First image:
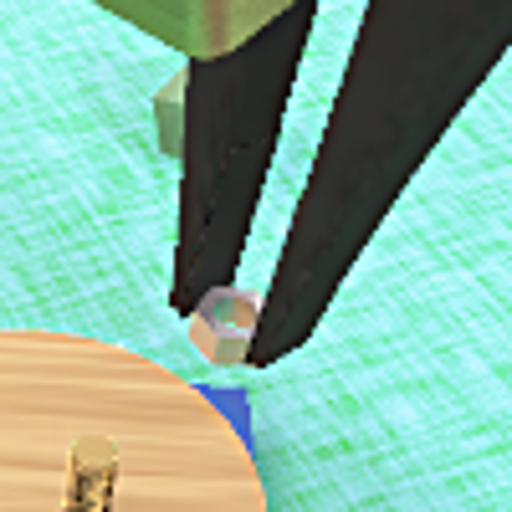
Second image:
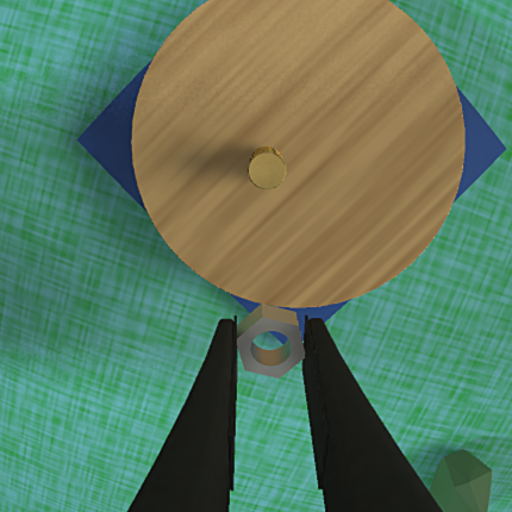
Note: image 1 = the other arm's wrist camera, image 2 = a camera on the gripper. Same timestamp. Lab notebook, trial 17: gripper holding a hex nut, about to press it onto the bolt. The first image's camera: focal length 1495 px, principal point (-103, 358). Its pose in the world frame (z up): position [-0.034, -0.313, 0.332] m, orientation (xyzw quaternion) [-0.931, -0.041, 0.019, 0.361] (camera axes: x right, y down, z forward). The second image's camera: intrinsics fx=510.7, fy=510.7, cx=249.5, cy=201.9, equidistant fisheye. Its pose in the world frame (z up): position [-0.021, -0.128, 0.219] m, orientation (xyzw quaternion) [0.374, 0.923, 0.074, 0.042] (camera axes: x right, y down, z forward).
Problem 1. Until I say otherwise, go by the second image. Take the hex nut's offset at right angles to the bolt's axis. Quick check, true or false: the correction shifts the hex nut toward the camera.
True

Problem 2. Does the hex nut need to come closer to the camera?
Yes.

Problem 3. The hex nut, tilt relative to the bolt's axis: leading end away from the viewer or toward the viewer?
Toward

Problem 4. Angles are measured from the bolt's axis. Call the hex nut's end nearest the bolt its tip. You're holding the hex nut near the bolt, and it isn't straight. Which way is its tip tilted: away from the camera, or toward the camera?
toward
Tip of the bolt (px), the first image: (94, 451)
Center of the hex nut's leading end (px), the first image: (230, 341)
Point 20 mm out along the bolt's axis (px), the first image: (103, 386)
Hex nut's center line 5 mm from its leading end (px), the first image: (234, 324)
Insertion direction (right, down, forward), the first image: [0.01, 0.67, 0.74]
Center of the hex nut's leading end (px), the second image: (269, 333)
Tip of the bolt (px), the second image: (266, 170)
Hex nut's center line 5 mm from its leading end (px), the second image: (270, 342)
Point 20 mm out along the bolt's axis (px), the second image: (267, 180)
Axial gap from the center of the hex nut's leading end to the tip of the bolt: 2 mm
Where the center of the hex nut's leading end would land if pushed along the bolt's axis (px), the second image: (269, 330)
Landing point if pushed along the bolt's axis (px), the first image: (229, 347)
